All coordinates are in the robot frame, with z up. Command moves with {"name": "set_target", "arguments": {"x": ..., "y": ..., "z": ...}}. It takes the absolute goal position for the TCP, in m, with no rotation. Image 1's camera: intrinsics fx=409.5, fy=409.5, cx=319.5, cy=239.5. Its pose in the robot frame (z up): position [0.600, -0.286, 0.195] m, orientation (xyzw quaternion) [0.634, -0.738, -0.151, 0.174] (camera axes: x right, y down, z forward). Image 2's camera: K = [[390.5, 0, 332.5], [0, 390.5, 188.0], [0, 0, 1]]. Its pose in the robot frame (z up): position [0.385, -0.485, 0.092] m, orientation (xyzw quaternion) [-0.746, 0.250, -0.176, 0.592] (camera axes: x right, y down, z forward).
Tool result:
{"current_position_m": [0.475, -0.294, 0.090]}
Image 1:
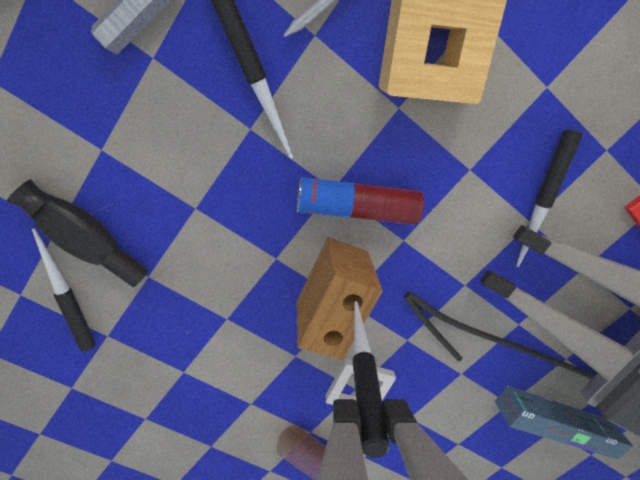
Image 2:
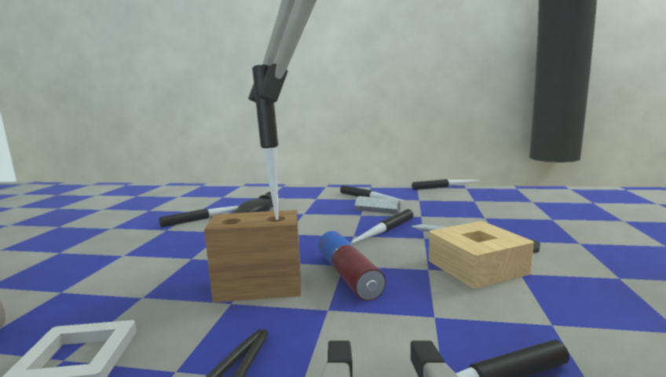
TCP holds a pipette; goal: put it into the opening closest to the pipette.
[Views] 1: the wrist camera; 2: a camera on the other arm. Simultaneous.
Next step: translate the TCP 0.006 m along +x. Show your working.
Now at [0.475, -0.294, 0.090]
Move by [0.006, 0.000, 0.000]
x: 0.475 + 0.006 = 0.481
y: -0.294 + 0.000 = -0.294
z: 0.090 + 0.000 = 0.090
Answer: {"name": "set_target", "arguments": {"x": 0.481, "y": -0.294, "z": 0.090}}

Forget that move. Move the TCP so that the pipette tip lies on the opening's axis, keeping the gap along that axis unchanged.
{"name": "set_target", "arguments": {"x": 0.475, "y": -0.292, "z": 0.090}}
